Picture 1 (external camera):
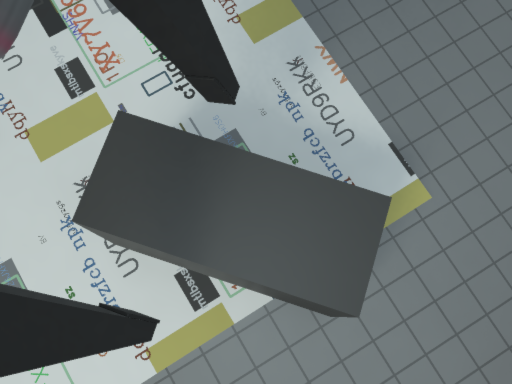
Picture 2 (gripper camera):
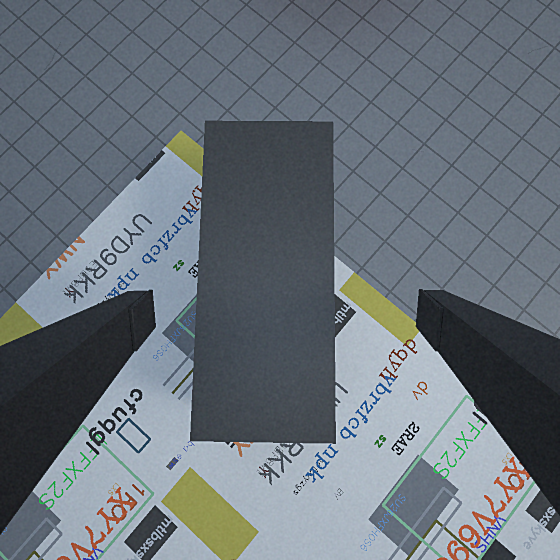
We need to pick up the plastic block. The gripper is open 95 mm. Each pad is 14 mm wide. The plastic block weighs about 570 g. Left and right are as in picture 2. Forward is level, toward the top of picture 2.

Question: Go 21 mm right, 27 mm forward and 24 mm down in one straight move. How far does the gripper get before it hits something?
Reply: About 33 mm
